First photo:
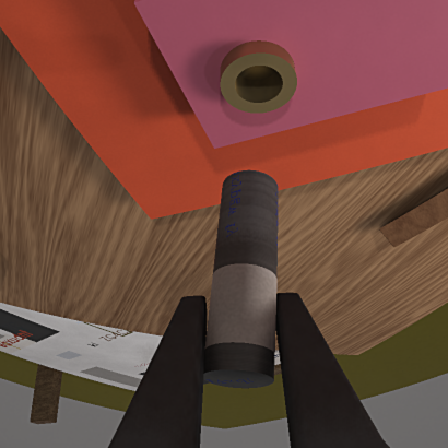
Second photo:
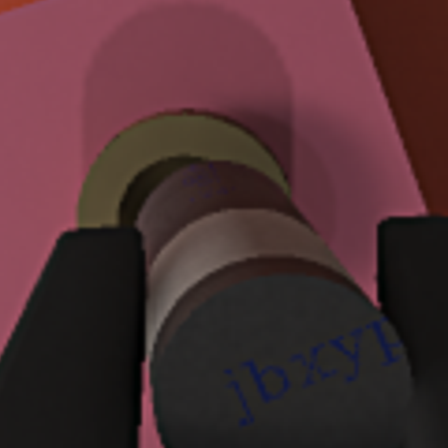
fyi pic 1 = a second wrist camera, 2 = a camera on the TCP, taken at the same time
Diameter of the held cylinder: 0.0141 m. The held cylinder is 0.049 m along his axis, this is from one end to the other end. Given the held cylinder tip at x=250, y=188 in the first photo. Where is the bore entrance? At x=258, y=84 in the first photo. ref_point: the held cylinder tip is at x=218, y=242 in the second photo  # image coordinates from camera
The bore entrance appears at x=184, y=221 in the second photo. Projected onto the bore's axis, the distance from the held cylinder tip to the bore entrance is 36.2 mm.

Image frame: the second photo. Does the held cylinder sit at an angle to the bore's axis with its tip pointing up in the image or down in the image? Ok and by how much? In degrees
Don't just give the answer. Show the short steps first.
Tip at x=218, y=242
30 mm back along its center line: x=251, y=322
If it were straight, that would be at x=209, y=321
The difference has a component of 0.9 px down in the image
At about 14.58 px/mm, that's 0.9 / 14.58 = 0.1 mm
Its tail end leans asin(0.1 / 30) = 0° that way
=> 0°

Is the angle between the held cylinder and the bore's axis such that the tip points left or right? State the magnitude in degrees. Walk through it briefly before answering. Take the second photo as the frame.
Tip at x=218, y=242
30 mm back along its center line: x=251, y=322
If it were straight, that would be at x=209, y=321
The difference has a component of 42.6 px right
At about 15.34 px/mm, that's 42.6 / 15.34 = 2.8 mm
Its tail end leans asin(2.8 / 30) = 5° that way, so its tip points left
=> left, 5°

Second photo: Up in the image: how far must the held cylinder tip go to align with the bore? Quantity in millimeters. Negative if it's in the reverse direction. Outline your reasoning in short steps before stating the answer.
Tip at x=218, y=242, bore at x=184, y=221
Gap along the axis ≈ 36.2 mm
Pushed straight in, it lands at x=225, y=183
Its miss has a component of 38.9 px up in the image
Scale that way ≈ 9.15 px/mm
Offset = 38.9 / 9.15 = 4.3 mm
=> -4.3
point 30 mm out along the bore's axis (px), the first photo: x=266, y=158
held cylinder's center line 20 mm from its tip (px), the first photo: x=246, y=257
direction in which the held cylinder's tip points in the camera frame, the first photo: [0.07, -0.72, 0.69]
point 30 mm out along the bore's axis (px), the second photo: x=170, y=276
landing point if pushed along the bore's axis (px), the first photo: x=244, y=95
